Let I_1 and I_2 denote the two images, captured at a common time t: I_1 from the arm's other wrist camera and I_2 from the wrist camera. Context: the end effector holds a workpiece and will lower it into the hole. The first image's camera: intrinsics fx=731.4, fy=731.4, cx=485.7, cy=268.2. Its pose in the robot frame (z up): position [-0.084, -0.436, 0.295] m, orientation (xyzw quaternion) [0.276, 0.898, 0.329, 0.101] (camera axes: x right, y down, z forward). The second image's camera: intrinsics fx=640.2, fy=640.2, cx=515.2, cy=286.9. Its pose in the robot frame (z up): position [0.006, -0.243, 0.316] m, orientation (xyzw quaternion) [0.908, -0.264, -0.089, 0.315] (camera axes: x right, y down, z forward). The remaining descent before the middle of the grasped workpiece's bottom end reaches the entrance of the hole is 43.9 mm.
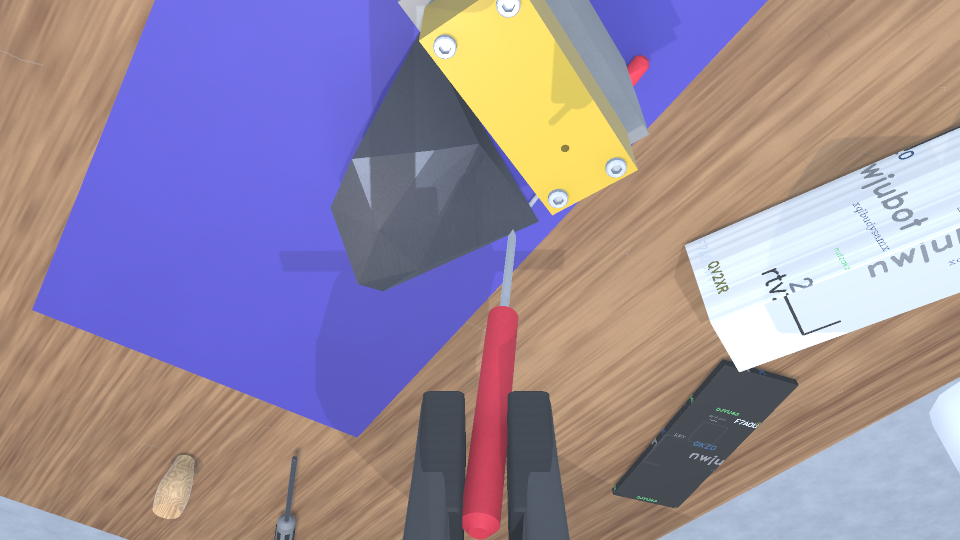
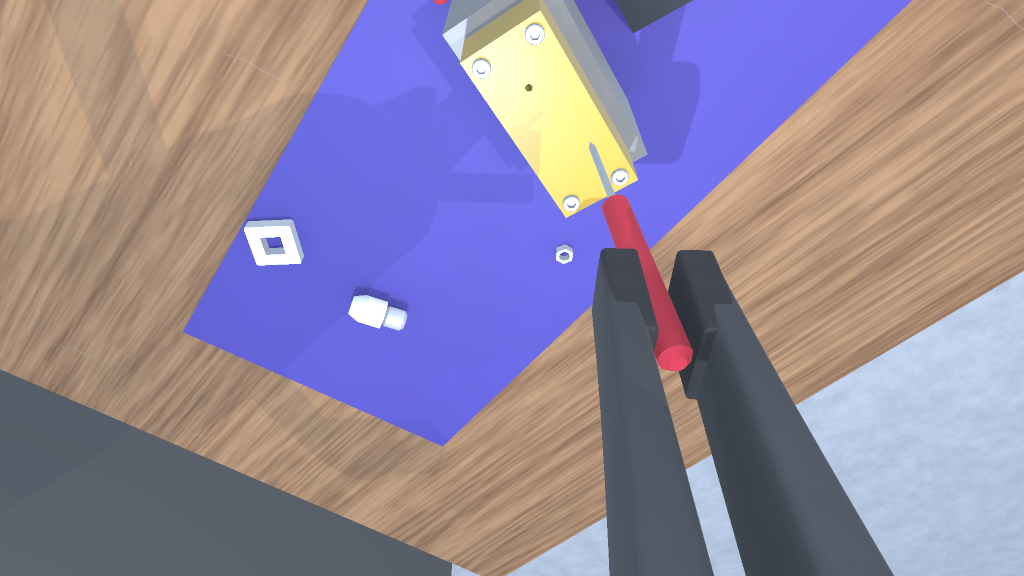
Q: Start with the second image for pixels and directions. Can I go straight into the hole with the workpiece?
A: No. Swing the workpiece's tail end 4.9° to the left and 2.8° toward the viewer, pivoting on its tip. Shift the workpiece 17.8 mm to the left and 3.7 mm toward the viewer. Then push it straight in.
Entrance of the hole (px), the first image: [565, 148]
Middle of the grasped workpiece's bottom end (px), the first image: [513, 230]
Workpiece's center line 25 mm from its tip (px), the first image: [506, 287]
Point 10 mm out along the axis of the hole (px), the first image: [567, 164]
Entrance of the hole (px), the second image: [528, 87]
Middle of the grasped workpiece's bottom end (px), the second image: [590, 142]
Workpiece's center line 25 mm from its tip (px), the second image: [606, 184]
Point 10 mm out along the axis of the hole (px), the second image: [529, 98]
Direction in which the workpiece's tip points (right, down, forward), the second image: [-0.10, -0.64, 0.76]
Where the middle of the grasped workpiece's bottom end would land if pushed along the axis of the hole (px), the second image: [578, 89]
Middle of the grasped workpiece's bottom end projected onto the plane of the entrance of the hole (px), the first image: [509, 148]
